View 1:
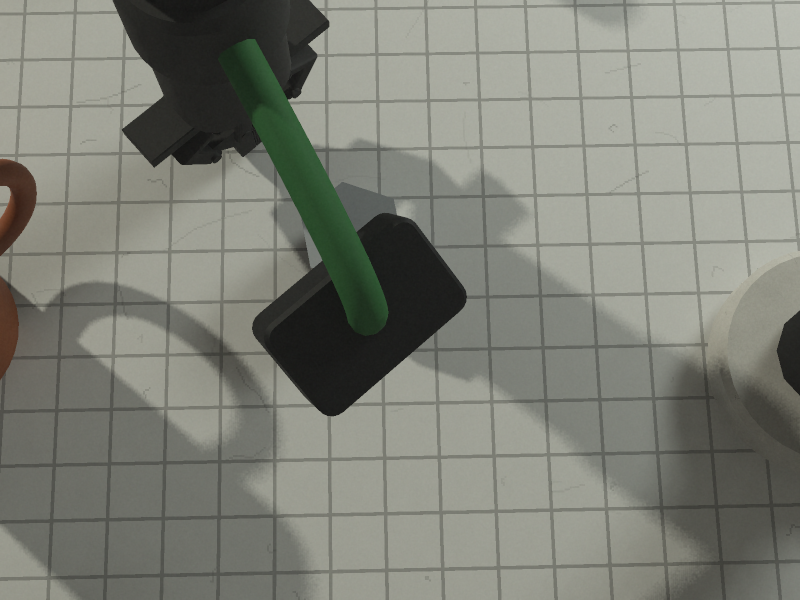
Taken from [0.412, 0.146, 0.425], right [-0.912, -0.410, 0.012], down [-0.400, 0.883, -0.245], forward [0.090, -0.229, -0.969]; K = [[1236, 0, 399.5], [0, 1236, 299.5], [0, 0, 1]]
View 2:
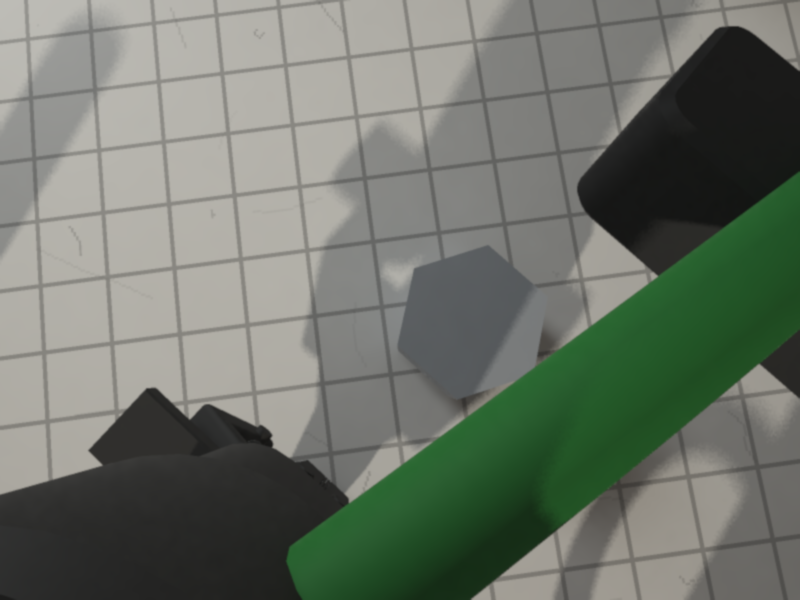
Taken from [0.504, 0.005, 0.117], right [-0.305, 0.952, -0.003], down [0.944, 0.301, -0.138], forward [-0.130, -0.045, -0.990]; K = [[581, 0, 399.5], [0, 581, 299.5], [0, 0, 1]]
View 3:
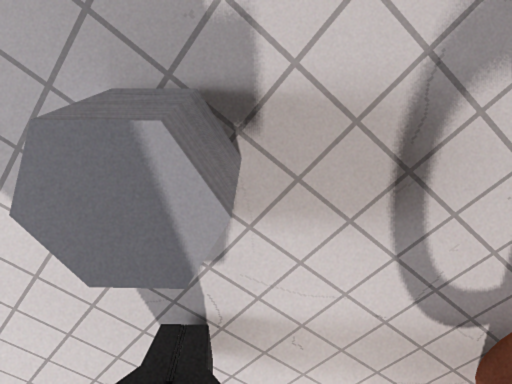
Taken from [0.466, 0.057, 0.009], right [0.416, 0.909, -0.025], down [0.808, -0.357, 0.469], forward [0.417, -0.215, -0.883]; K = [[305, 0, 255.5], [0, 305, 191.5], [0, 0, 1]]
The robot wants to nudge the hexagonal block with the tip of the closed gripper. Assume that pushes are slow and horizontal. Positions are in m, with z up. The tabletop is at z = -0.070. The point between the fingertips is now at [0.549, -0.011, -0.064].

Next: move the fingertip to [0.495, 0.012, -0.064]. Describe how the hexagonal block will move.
It slides along with almost no turn.

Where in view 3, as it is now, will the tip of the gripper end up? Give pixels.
[162, 209]

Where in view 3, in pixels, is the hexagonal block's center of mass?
[146, 181]
